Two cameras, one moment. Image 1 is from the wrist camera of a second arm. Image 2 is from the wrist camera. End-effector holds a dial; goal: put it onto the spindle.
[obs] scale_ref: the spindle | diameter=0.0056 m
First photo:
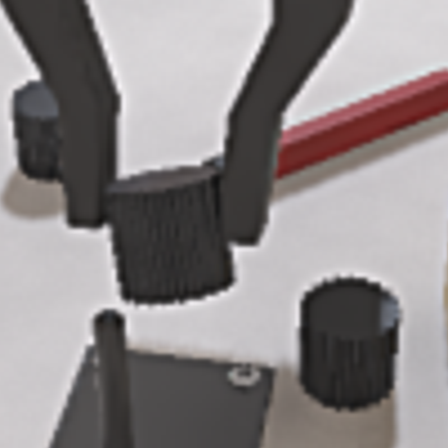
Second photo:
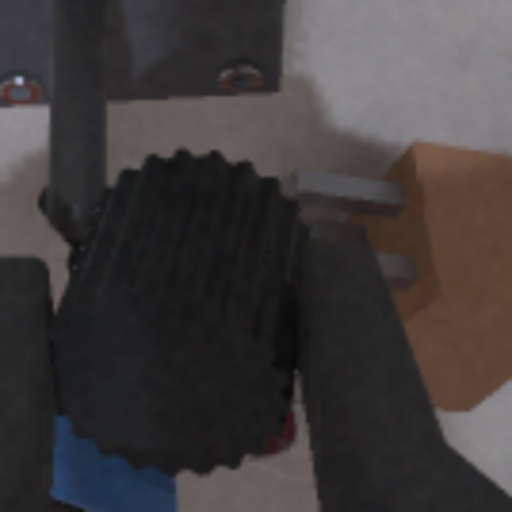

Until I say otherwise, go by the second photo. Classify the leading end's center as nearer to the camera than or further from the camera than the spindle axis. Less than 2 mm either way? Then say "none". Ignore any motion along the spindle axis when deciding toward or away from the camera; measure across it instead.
Nearer

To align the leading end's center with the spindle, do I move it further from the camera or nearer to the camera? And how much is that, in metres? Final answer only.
0.004 m further

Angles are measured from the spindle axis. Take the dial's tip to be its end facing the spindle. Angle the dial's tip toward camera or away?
toward

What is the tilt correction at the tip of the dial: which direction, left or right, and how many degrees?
Left, 12.7°

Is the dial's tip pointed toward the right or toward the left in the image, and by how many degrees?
Toward the right, 12.7°
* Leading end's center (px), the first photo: (178, 288)
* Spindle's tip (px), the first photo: (108, 316)
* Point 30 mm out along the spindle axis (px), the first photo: (96, 167)
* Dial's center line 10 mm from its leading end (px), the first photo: (169, 229)
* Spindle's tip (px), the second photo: (77, 229)
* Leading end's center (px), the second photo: (202, 242)
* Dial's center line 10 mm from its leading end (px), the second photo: (182, 317)
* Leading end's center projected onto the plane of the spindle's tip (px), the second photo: (199, 200)
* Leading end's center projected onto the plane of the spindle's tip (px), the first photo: (179, 308)
